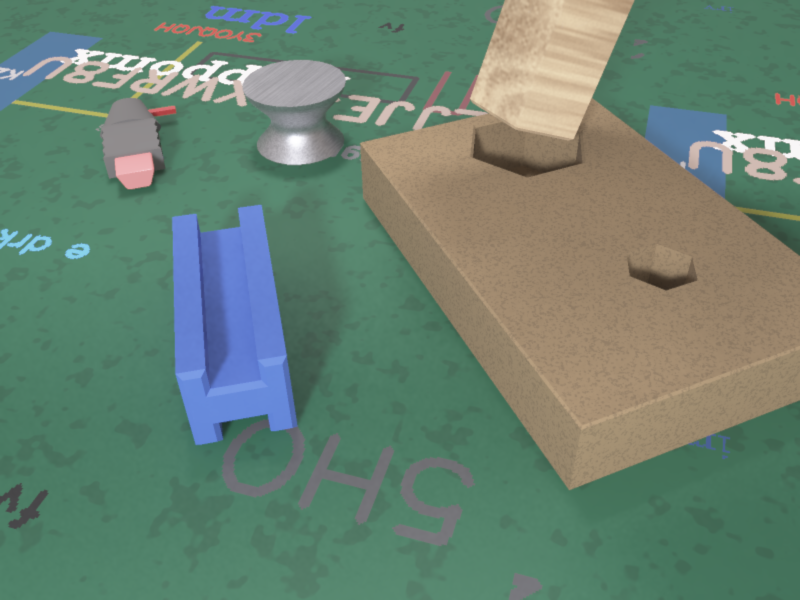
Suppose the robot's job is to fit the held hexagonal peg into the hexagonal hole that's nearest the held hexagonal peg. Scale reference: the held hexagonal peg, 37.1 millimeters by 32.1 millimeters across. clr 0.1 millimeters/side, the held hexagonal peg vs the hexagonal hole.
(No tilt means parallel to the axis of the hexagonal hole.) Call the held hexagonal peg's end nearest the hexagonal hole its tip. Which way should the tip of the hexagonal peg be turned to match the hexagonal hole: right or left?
Right

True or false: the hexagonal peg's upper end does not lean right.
false

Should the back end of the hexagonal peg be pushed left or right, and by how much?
Left, 16.1°

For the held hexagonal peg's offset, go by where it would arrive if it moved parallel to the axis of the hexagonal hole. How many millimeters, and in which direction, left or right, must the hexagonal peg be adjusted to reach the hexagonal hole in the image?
2 mm, right

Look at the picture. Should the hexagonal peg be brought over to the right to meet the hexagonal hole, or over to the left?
right

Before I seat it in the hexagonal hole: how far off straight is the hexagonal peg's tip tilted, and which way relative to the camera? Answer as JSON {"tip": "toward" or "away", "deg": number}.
{"tip": "toward", "deg": 10.9}

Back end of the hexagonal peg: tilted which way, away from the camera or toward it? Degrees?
Away from the camera, 10.9°

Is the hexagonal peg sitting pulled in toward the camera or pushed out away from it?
Pushed out away from the camera, 2 mm.

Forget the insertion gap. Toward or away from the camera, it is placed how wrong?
Too far away from the camera
